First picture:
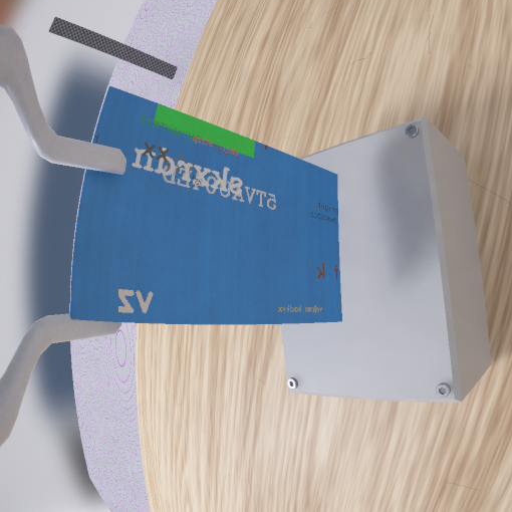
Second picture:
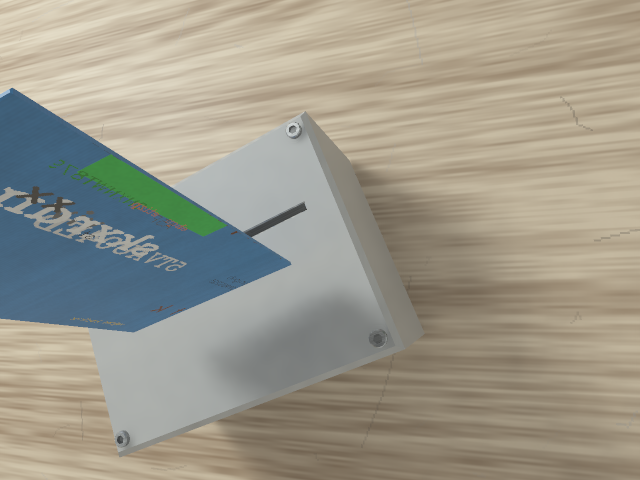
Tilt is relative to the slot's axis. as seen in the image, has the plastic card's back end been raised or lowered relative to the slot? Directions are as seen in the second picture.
it's been raised.
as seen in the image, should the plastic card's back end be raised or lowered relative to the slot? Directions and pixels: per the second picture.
it should be lowered.
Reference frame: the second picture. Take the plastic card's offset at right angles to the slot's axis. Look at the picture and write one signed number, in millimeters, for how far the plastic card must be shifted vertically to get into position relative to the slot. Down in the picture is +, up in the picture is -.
-18.1 mm
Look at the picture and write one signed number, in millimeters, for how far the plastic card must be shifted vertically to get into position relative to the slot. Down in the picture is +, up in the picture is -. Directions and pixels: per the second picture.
-18.1 mm
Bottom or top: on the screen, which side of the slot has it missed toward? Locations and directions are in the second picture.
bottom
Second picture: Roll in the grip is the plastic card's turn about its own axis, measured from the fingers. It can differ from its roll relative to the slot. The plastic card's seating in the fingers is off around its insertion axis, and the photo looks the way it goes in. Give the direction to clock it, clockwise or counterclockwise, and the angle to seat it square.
clockwise, 10°
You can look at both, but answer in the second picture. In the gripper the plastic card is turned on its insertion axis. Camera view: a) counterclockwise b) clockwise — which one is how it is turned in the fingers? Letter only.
a
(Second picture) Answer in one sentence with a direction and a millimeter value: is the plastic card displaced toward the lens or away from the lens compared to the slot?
It is displaced 2.7 mm toward the lens.
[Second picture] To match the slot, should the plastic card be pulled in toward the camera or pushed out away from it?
Pushed out
